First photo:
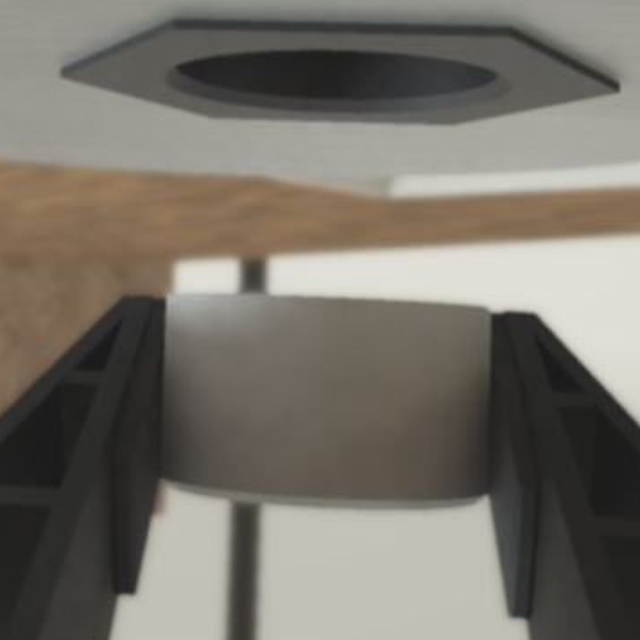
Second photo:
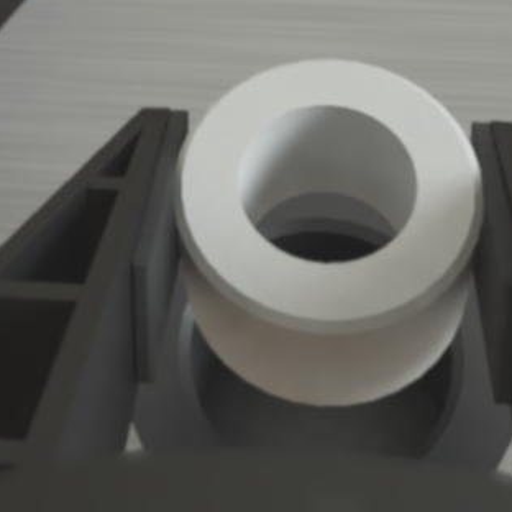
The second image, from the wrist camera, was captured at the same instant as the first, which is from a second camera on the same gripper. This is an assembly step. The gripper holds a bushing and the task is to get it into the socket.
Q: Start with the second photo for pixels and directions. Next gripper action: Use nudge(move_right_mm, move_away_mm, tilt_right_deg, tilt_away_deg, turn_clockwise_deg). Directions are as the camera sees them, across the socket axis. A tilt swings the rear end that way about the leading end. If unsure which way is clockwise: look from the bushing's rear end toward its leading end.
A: nudge(-0.4, 0.1, 0, 0, 0)
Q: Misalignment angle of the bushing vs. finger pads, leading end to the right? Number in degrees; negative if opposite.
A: 0
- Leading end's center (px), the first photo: x=326, y=300
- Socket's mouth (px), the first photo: x=335, y=85
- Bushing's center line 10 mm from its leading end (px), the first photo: x=324, y=397
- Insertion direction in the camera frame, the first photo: [0.04, -0.98, 0.20]
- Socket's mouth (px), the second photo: x=320, y=345
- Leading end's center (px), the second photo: x=325, y=264
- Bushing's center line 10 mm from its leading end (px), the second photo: x=326, y=223
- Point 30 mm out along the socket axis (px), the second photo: x=322, y=236
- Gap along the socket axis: 23.4 mm
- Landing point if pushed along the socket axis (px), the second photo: x=323, y=346
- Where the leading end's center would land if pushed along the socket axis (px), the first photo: x=331, y=84
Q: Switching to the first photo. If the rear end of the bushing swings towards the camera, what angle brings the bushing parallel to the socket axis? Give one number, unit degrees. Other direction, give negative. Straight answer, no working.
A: 0
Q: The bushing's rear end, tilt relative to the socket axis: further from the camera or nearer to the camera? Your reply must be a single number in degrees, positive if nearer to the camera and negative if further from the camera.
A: 0
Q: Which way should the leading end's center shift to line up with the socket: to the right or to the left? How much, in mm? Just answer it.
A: 0.4 mm right
